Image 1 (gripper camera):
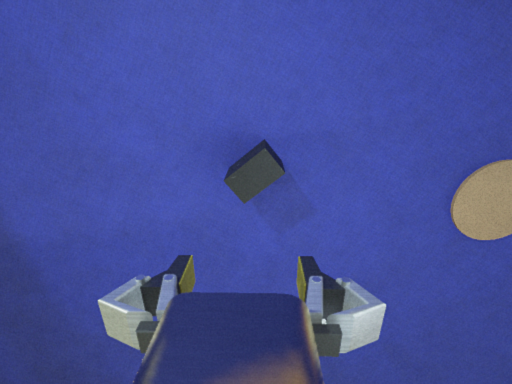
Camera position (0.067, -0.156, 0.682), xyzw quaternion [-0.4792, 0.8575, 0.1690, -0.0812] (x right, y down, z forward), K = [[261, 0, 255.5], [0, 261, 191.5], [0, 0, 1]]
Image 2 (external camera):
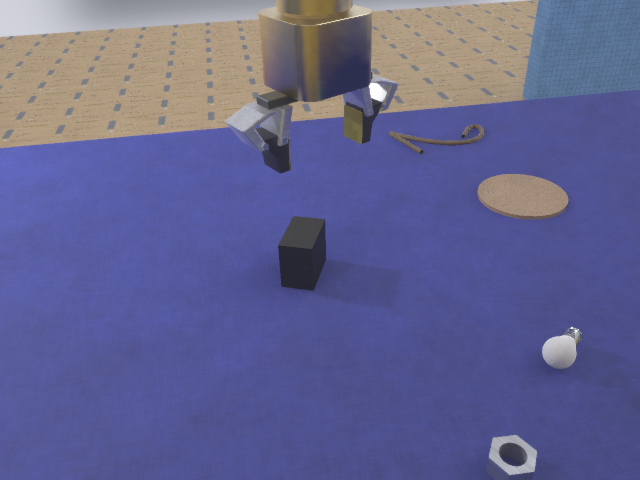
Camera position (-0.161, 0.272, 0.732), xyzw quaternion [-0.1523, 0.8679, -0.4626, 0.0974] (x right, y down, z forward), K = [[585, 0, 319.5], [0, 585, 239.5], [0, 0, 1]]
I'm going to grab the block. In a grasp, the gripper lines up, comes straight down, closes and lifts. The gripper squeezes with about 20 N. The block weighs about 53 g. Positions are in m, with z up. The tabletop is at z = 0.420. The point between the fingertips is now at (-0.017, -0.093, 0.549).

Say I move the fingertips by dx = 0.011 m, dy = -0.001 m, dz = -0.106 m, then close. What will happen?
It slips out as the fingers close.

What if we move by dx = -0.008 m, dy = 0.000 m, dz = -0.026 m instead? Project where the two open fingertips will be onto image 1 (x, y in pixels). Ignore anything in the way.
(209, 253) and (297, 254)

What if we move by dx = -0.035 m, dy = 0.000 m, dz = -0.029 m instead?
(231, 277) and (314, 278)

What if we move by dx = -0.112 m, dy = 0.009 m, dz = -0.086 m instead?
(269, 294) and (330, 295)

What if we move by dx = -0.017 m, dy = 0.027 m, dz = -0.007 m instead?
(180, 295) and (273, 297)
